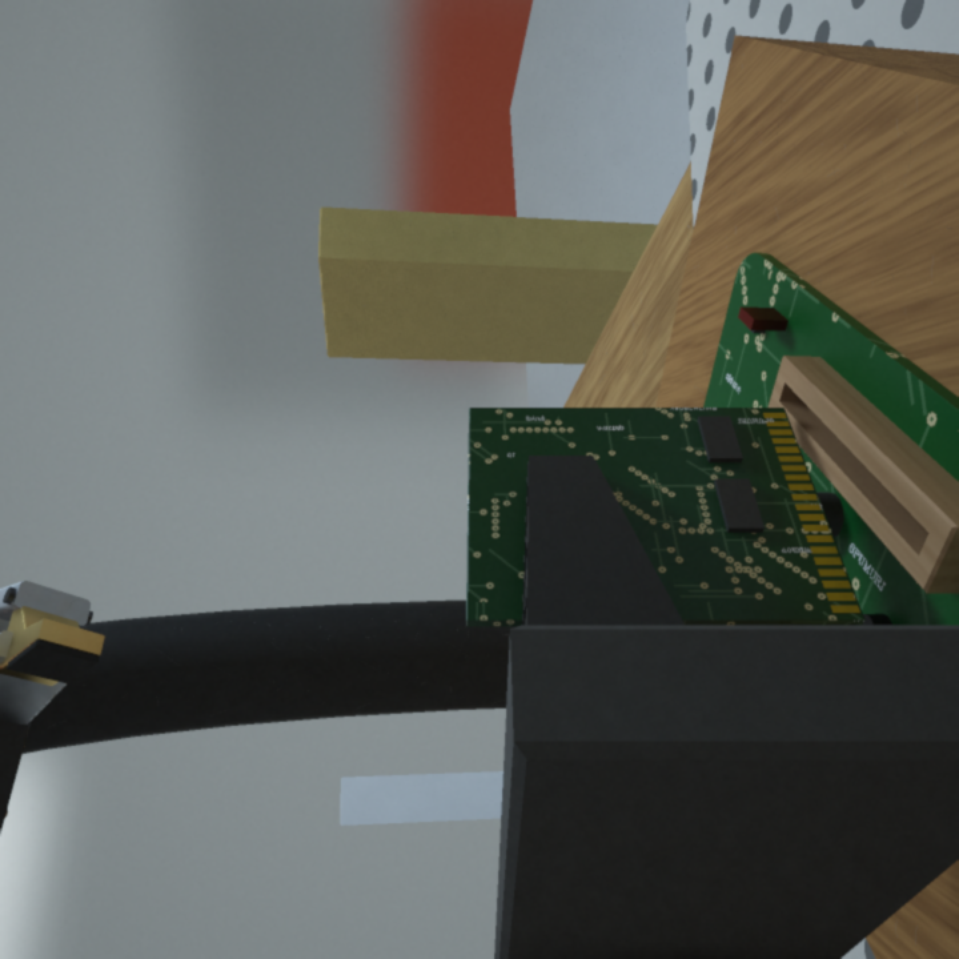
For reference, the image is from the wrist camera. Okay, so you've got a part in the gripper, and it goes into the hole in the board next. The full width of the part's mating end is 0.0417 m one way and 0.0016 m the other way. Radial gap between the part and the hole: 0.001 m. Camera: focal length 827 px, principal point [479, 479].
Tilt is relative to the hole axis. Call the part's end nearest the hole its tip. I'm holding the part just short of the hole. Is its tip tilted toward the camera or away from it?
Toward the camera.
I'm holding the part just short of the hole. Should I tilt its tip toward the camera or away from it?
Away from the camera.
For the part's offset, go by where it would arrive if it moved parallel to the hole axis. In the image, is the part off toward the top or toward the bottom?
Bottom
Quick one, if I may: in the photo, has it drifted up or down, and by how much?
Down, 7.2 mm
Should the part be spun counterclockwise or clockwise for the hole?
Counterclockwise
